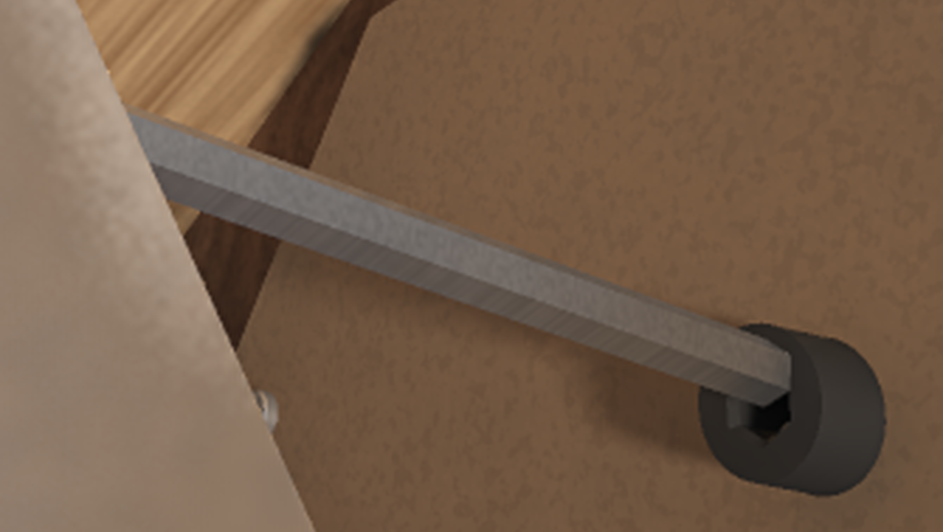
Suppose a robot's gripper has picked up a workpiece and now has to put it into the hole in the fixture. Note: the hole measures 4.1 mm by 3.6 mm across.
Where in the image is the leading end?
(767, 373)

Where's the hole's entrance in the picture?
(757, 402)

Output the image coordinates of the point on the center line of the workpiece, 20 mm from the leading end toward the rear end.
(499, 277)

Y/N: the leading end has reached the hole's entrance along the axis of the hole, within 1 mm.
Yes

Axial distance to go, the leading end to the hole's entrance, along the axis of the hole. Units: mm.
0.4 mm

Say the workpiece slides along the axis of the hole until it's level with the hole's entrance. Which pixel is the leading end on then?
(772, 375)

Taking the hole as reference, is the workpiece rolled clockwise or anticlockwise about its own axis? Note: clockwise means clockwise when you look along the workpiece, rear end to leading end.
Clockwise

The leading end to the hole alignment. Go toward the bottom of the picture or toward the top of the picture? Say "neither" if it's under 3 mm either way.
neither

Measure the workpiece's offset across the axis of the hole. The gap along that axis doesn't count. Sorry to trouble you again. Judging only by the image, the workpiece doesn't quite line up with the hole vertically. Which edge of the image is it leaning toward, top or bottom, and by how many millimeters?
Top, 1.6 mm

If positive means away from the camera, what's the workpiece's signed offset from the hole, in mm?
-0.8 mm

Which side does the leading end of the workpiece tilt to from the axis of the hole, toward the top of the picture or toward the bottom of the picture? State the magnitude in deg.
5.1° down

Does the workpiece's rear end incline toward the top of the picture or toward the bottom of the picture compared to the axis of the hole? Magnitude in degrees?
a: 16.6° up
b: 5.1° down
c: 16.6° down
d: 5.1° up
d

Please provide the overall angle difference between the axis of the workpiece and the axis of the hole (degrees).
7.3
